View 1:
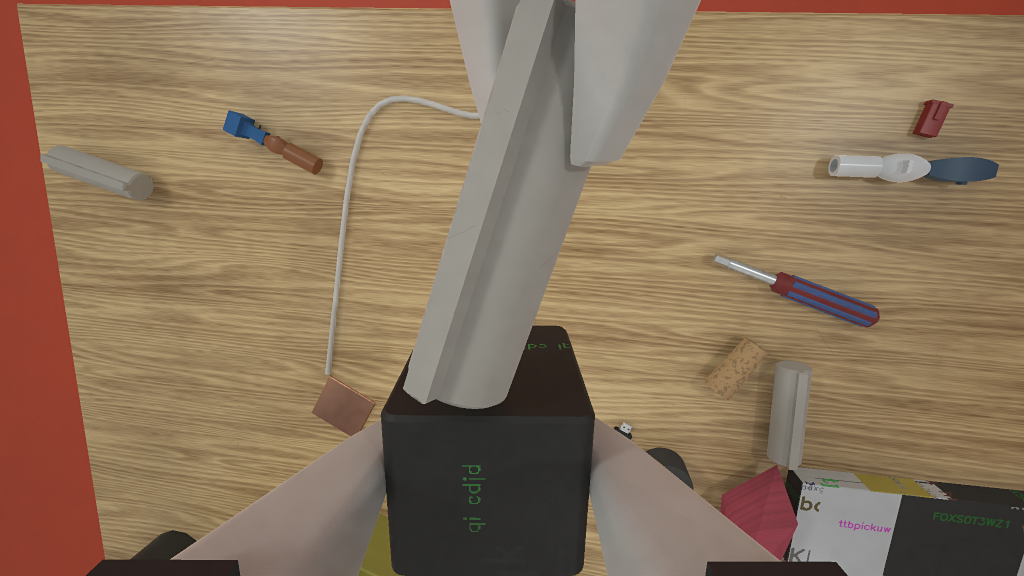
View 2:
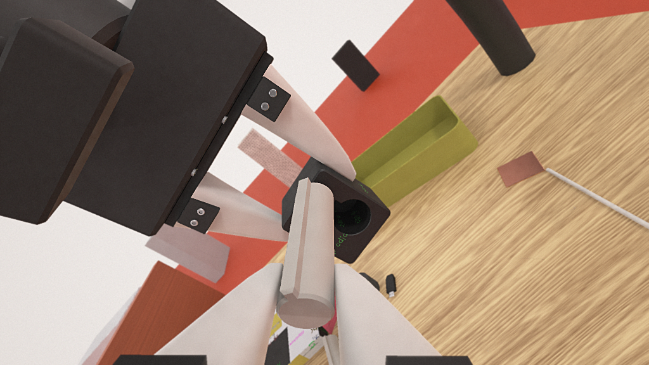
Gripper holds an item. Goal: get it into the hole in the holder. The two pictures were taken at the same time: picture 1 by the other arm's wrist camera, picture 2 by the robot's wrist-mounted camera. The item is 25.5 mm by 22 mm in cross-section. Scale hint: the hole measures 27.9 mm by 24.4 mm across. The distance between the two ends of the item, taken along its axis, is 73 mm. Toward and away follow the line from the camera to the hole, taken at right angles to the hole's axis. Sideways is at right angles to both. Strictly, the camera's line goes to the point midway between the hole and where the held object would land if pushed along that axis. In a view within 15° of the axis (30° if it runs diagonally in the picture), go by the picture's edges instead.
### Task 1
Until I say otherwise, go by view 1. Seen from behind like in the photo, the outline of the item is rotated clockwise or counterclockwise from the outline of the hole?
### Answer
clockwise

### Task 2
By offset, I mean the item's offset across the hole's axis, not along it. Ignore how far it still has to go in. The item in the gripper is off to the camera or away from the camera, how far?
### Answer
To the camera, 29.5 mm.

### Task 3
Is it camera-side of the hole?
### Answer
Yes.

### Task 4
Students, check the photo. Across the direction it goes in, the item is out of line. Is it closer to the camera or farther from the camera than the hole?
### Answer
Closer

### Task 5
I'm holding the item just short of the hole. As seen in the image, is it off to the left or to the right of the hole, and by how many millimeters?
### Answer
To the left, 3.5 mm

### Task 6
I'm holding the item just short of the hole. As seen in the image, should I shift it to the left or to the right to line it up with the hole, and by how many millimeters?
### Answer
To the right, 3.5 mm

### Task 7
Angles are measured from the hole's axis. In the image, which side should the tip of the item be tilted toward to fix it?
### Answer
Right

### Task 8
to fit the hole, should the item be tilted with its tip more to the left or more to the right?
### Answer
right

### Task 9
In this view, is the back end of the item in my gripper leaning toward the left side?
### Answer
No
